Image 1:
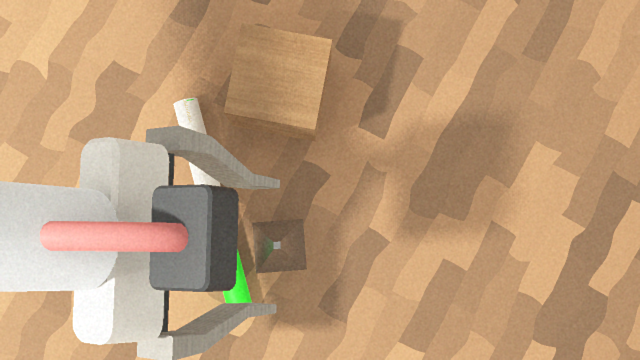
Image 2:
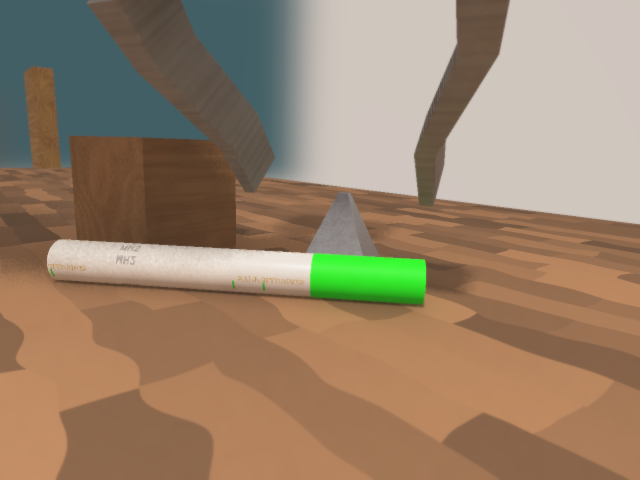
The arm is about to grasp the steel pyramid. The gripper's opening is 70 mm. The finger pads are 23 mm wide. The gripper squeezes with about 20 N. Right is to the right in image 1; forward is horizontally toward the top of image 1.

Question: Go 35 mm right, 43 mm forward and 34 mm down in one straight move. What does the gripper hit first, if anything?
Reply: The cube
